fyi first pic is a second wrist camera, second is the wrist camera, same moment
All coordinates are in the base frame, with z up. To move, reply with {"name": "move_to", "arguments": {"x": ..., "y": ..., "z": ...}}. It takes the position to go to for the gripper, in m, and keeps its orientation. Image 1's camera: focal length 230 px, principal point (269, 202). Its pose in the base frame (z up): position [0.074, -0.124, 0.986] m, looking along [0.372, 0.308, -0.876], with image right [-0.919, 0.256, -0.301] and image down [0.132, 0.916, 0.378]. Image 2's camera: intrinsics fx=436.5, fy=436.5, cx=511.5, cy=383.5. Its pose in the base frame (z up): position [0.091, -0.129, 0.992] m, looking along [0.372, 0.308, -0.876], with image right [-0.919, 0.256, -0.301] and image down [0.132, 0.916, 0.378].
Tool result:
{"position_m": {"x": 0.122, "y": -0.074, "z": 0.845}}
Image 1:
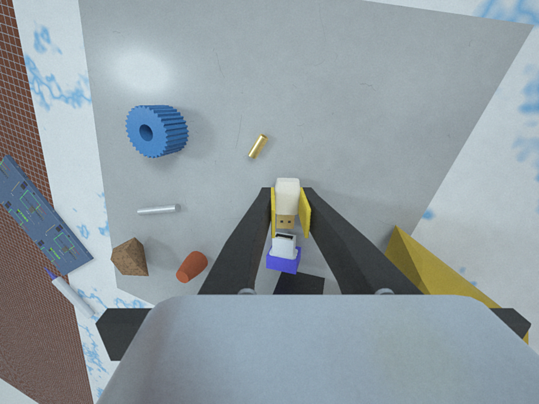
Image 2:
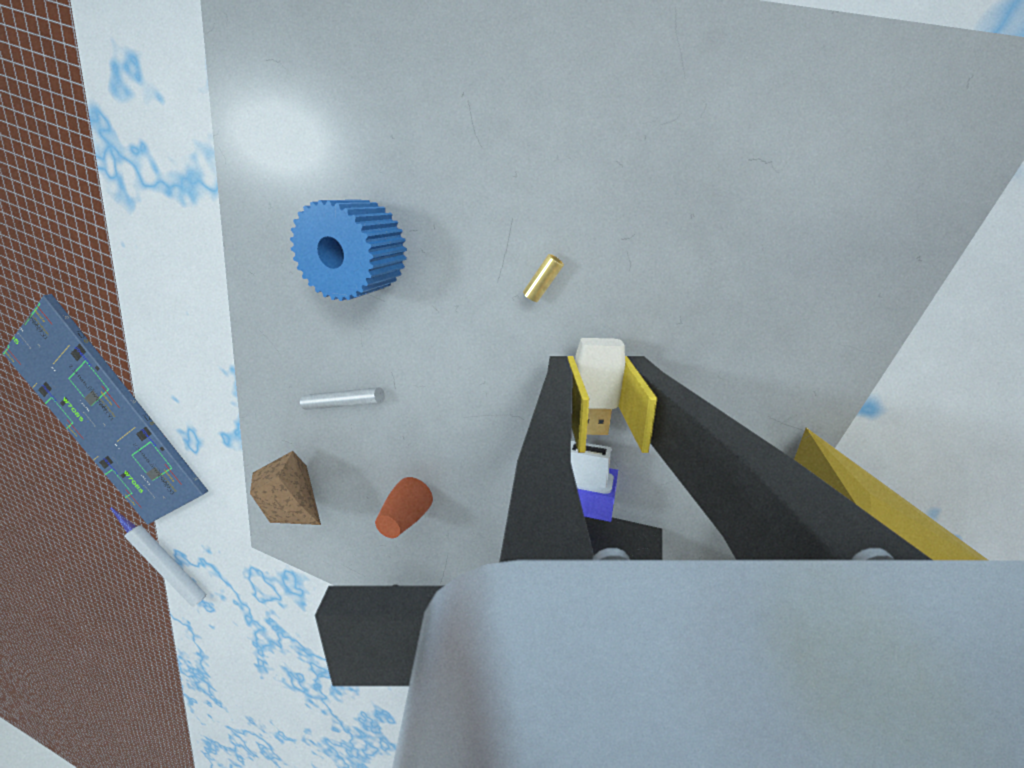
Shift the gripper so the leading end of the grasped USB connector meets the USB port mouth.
{"name": "move_to", "arguments": {"x": 0.124, "y": -0.067, "z": 0.846}}

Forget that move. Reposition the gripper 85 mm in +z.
{"name": "move_to", "arguments": {"x": 0.122, "y": -0.074, "z": 0.930}}
